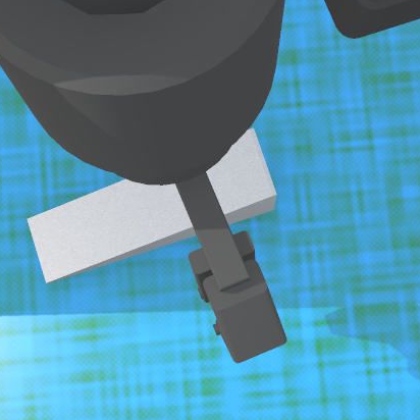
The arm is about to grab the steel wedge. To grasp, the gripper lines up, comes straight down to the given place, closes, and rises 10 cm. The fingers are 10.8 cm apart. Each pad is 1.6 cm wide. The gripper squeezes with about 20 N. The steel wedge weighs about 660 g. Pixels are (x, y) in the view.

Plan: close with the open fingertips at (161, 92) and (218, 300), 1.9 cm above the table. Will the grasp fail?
No
